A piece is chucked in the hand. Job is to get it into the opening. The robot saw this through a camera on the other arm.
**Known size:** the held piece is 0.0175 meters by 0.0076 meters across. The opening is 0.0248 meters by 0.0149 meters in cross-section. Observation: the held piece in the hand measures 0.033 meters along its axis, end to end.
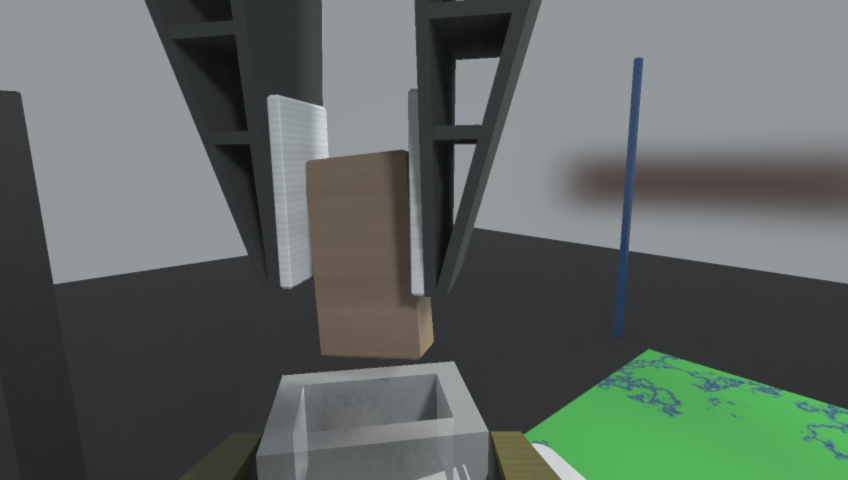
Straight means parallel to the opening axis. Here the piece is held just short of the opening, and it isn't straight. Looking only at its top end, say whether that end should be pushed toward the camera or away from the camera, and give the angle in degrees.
Toward the camera, 6°
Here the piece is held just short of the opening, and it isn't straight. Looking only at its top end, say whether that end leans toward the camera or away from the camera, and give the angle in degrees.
Away from the camera, 6°
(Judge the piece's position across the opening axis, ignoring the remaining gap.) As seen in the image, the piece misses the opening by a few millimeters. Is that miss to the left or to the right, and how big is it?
To the right, 1.2 mm
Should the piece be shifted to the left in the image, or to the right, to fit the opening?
It should be shifted to the left.
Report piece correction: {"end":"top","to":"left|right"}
{"end":"top","to":"right"}
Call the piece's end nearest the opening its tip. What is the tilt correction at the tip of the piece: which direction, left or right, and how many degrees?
Left, 3°
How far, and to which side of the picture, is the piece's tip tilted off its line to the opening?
3° to the right
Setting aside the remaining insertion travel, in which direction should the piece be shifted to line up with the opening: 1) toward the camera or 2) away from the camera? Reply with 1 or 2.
1
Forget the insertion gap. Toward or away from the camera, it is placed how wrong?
Too far away from the camera
